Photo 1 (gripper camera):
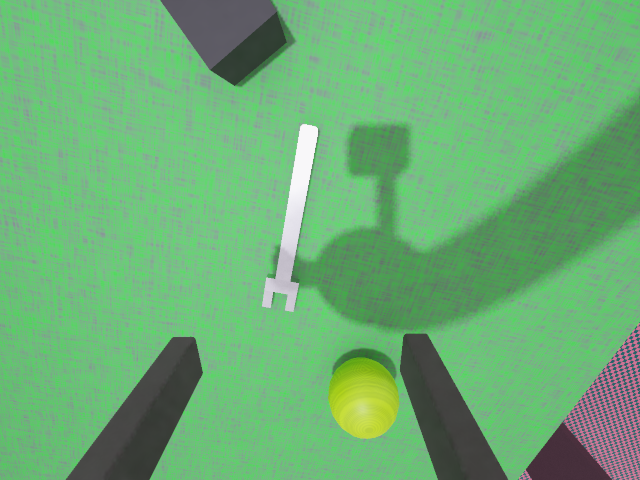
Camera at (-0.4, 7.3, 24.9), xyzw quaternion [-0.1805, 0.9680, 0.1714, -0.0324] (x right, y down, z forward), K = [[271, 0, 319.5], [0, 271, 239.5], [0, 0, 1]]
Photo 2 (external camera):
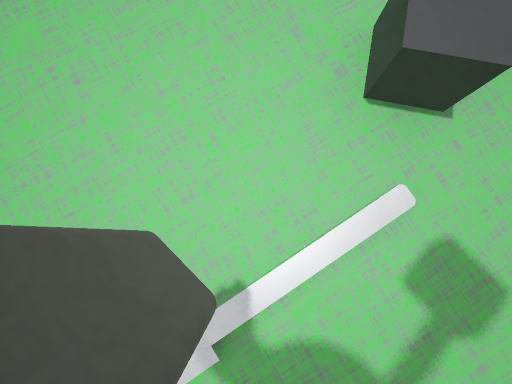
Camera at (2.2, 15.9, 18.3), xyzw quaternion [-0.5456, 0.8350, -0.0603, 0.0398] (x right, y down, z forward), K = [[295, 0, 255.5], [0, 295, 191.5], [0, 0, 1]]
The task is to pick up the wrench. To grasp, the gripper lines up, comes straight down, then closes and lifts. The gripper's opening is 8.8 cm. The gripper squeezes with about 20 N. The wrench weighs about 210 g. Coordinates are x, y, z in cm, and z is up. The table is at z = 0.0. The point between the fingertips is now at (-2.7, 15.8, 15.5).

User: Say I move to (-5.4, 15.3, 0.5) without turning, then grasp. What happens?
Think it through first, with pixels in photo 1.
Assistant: Open fingertips: (293, 244) and (384, 243)
Their height above the table: 0.5 cm
Way in: a finger hits the wrench at (292, 237).
Answer: A finger hits the wrench on the way in.
